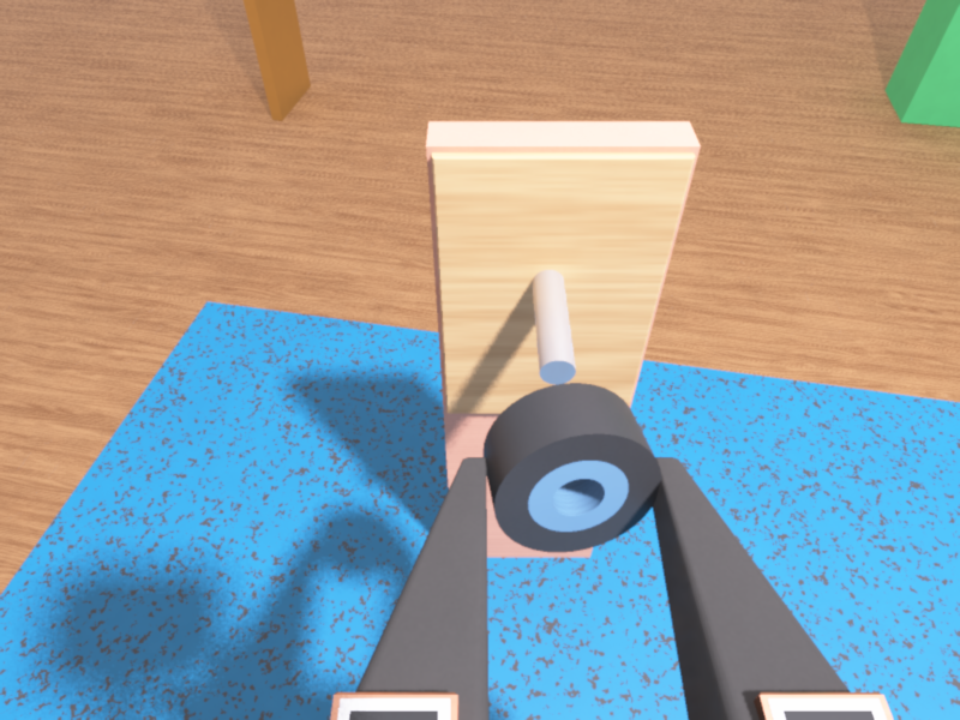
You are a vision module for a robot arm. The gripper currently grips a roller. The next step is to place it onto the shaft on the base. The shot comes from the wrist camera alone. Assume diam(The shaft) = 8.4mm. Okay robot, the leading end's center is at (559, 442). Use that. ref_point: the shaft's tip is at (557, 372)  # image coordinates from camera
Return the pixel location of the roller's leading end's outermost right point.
(634, 425)
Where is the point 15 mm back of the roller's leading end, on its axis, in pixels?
(578, 496)
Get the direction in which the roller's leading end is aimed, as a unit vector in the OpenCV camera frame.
[-0.14, -0.58, 0.80]
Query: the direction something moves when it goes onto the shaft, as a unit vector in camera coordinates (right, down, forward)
[0.00, -0.73, 0.68]
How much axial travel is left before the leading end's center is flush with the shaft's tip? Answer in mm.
21 mm
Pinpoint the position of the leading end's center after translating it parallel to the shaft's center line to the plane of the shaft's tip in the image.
(551, 365)
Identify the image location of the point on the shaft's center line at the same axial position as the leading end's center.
(565, 449)
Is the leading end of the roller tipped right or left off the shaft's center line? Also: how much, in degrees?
Left, 10°
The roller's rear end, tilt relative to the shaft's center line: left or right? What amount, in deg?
Right, 10°
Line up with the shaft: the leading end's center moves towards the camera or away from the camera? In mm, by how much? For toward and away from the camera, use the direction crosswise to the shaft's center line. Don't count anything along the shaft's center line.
Away, 3 mm
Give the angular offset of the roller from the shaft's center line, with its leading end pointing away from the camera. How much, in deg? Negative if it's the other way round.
10
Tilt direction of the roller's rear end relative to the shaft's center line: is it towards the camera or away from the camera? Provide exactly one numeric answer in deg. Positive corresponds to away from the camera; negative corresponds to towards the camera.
-10
